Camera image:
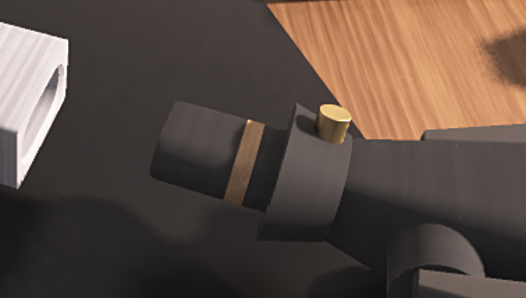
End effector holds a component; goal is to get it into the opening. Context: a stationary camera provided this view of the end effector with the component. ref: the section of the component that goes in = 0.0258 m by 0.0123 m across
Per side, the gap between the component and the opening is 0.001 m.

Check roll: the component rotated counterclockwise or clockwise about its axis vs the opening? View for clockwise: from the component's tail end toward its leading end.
Clockwise

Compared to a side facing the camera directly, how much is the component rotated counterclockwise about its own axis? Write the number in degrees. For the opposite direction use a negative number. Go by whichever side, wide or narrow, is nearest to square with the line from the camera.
31

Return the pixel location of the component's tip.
[163, 137]

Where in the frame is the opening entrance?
[43, 113]

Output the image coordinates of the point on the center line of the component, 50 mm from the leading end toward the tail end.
[383, 201]

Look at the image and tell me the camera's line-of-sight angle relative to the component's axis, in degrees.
85°

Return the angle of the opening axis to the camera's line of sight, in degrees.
77°

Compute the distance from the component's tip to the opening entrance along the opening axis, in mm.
30 mm

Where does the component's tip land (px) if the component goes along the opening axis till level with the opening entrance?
[44, 103]

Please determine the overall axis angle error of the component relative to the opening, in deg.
0°
